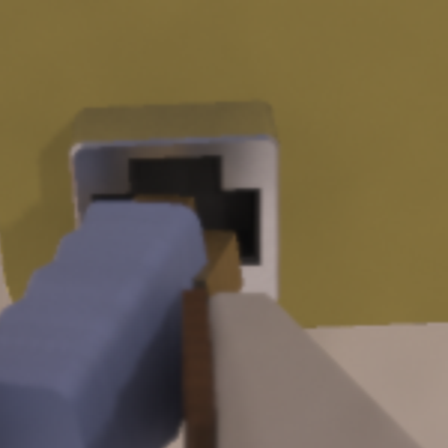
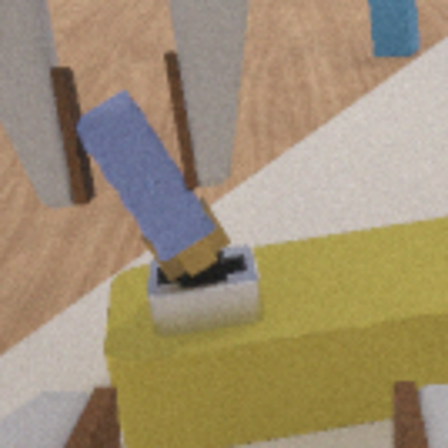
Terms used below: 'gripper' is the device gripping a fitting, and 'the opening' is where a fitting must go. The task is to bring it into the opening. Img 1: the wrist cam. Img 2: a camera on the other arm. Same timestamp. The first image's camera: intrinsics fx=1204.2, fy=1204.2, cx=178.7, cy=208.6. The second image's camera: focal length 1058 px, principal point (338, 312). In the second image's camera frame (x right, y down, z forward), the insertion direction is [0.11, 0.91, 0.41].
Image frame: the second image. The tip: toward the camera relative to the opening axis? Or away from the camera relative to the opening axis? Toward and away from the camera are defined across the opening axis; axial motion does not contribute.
Toward
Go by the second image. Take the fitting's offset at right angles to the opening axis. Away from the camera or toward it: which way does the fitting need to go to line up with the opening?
away
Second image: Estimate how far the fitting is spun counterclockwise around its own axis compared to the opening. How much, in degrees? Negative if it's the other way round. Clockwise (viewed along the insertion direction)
7.6
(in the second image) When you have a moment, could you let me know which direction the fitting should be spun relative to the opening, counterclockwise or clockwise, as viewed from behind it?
Clockwise
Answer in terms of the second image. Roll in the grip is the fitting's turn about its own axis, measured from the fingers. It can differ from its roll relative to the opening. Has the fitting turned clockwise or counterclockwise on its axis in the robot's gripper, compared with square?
Counterclockwise
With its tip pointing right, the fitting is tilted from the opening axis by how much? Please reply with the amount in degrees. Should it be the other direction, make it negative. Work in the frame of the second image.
22.0
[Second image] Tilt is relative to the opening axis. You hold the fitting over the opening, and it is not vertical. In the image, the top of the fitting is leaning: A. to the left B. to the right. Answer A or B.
A
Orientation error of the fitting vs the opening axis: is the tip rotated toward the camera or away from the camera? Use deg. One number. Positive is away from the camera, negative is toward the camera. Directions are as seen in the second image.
0.4
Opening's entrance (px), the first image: (178, 230)
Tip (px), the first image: (177, 252)
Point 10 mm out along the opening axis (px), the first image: (179, 285)
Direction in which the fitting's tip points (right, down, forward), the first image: [0.36, -0.50, 0.79]
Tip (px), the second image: (199, 258)
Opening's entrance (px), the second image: (201, 269)
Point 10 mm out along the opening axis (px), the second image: (193, 220)
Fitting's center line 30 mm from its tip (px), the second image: (112, 125)
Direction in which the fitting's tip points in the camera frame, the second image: [0.47, 0.77, 0.43]
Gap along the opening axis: 2.7 mm
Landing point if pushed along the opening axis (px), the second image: (201, 271)
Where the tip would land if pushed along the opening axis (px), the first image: (177, 238)
